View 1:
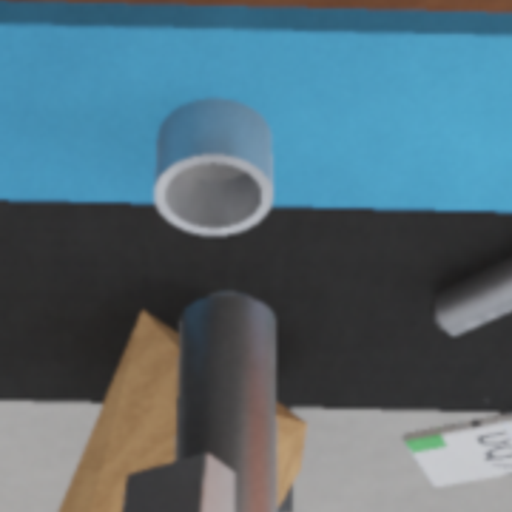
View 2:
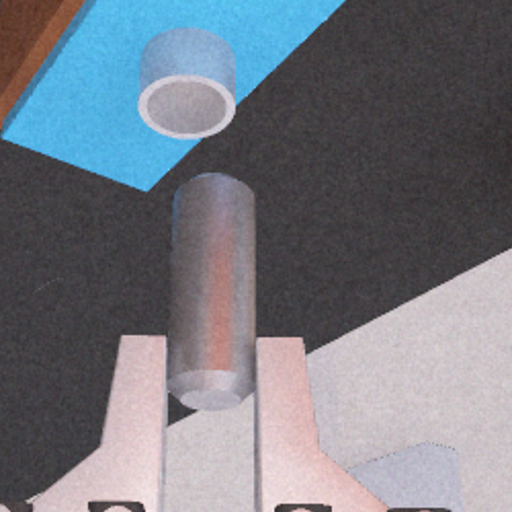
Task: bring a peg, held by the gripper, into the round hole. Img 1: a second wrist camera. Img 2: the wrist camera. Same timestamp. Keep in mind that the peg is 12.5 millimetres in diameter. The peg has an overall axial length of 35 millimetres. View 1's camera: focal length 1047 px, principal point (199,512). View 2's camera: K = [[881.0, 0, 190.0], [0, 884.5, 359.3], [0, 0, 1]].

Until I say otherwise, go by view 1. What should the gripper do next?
Shift the peg 0.002 m left and 0.004 m towards the camera. Then slide it straight in.
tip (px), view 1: (228,310)
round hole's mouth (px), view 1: (213,197)
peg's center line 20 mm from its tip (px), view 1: (226,446)
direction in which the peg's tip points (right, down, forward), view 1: [0.02, -0.91, 0.40]
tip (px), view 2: (214,188)
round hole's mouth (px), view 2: (186,108)
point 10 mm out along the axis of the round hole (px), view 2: (185,159)
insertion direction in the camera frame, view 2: [0.02, -0.92, 0.40]
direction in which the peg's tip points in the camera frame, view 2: [0.03, -0.92, 0.40]
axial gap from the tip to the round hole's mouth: 0.015 m
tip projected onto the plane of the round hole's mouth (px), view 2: (215,110)
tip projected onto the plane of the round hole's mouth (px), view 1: (228,217)

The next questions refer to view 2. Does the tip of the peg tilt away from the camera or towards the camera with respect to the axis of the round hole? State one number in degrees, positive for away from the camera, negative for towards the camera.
0
